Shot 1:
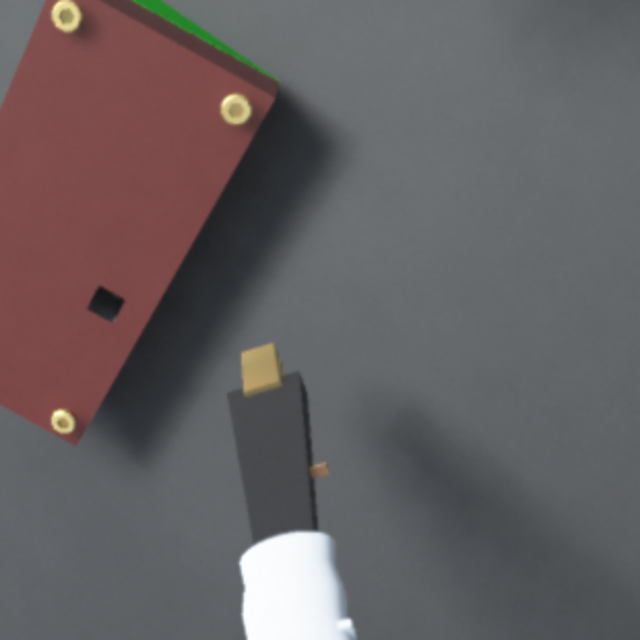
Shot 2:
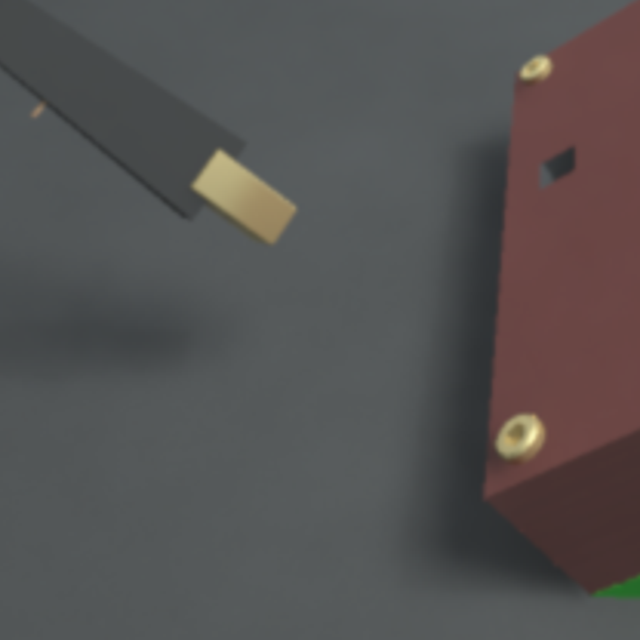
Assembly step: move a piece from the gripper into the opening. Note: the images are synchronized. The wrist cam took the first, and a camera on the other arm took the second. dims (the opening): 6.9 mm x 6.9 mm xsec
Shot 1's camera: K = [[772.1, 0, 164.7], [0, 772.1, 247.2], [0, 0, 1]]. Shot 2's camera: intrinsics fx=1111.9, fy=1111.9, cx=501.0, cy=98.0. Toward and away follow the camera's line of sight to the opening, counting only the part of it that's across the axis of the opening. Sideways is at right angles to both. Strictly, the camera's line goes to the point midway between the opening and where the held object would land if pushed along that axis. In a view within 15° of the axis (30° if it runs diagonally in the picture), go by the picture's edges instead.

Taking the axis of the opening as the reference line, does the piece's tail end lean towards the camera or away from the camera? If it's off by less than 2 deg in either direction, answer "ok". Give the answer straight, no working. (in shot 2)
ok

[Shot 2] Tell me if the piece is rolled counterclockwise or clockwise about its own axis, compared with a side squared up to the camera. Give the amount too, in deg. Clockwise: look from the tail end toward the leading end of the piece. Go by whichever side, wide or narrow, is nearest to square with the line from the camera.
Can't tell exactly from this view: somewhere between 4 deg counterclockwise and 36 deg counterclockwise. I'd look again from closer, or from another side.

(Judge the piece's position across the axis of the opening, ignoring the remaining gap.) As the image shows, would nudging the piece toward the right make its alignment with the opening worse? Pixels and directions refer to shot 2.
No

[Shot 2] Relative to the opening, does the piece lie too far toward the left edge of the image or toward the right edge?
It lies too far toward the left edge.

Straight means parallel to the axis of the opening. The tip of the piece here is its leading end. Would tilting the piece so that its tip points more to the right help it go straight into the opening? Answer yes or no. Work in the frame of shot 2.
no

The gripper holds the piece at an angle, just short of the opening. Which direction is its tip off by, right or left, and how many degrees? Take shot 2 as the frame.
Right, 7 degrees

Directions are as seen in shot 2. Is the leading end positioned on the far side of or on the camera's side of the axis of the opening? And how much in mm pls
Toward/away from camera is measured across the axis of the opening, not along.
Camera's side, 1.1 mm

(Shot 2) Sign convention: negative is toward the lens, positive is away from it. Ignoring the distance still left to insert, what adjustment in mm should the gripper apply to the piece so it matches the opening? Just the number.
1.1

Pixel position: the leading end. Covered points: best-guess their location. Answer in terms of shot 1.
(263, 361)

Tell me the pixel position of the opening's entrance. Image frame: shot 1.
(106, 304)

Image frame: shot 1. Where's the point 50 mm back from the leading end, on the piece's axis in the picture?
(287, 554)

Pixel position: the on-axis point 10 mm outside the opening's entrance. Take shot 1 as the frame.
(94, 323)

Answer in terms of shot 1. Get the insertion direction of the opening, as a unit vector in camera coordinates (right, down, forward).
[0.18, -0.34, 0.92]

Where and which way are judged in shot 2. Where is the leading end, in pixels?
(276, 225)

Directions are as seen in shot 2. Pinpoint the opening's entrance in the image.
(557, 167)

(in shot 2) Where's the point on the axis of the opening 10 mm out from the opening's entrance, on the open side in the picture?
(520, 123)

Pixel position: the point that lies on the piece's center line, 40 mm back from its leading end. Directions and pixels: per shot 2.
(39, 51)

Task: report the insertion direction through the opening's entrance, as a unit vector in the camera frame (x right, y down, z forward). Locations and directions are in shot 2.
[0.59, 0.69, 0.41]

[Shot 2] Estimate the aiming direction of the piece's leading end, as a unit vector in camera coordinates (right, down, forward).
[0.68, 0.61, 0.42]

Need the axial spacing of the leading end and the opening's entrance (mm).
25.5 mm

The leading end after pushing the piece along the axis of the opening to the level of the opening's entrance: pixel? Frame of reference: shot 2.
(389, 333)

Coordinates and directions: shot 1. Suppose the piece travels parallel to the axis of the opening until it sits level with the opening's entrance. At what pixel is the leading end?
(270, 305)
